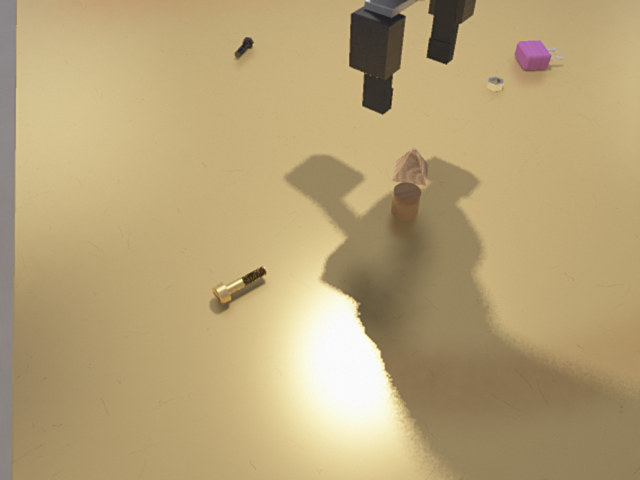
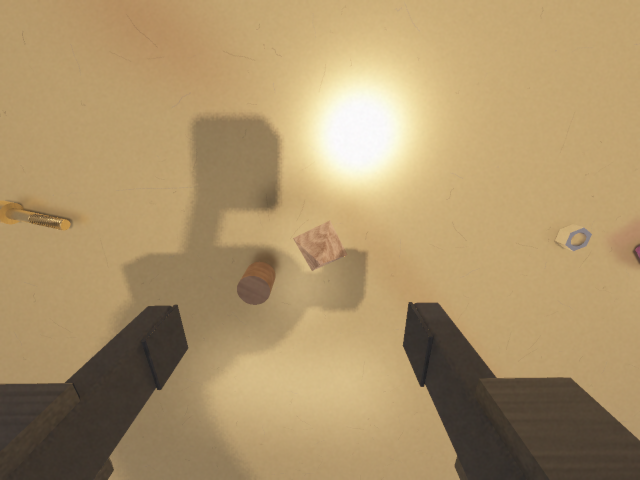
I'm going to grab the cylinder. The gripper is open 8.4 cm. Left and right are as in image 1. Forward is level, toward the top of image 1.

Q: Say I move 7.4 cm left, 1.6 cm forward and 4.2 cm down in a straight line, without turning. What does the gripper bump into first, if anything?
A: Nothing
